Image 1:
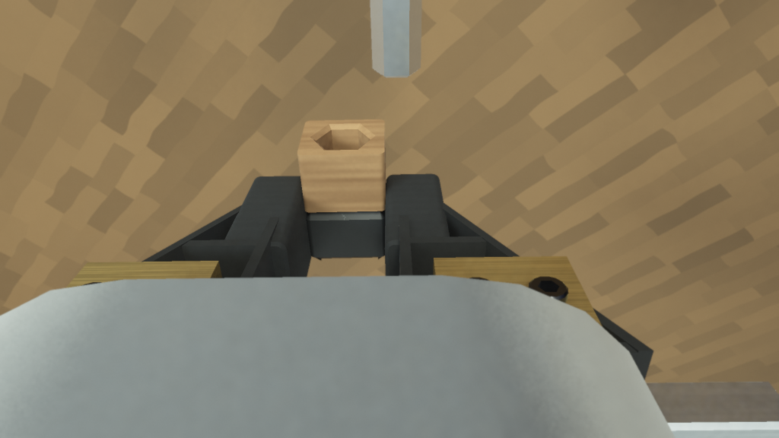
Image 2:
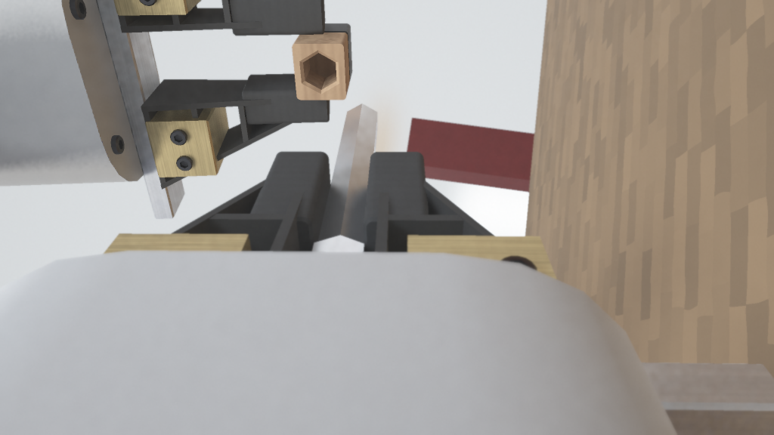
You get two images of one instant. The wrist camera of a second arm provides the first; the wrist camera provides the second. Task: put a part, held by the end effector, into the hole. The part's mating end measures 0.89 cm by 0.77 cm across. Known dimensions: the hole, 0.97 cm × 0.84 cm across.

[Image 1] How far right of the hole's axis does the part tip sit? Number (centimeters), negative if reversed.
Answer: 1.01
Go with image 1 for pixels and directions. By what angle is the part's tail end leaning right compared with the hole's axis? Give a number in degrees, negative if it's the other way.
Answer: 0
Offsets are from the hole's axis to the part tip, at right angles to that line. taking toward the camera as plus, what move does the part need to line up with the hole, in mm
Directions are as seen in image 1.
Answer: +10.8 mm
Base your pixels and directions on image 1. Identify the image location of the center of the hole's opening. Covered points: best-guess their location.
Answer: (342, 136)
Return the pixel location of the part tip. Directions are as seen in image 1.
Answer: (396, 70)
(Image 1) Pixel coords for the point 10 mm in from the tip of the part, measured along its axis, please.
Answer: (396, 14)
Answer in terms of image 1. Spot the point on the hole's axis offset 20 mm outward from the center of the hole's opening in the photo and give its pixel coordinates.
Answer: (334, 19)
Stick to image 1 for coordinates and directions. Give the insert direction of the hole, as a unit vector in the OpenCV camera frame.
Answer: [0.02, 0.81, 0.59]
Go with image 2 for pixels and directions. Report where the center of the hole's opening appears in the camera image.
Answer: (319, 72)
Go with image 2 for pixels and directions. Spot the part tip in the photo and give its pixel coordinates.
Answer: (362, 119)
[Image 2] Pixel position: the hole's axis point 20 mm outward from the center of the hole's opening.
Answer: (308, 99)
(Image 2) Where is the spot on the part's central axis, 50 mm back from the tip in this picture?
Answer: (346, 227)
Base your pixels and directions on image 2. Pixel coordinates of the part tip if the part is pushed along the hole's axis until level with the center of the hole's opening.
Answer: (364, 108)
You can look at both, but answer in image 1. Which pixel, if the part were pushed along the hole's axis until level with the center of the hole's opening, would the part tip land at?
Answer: (396, 108)
